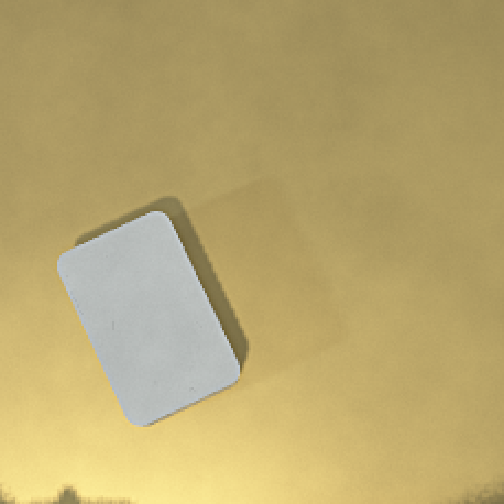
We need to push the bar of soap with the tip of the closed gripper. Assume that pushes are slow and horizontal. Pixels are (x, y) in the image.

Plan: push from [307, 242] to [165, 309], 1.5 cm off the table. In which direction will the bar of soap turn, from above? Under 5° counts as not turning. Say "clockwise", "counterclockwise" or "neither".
neither

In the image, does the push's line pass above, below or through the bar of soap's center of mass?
Through it

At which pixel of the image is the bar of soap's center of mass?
[150, 321]
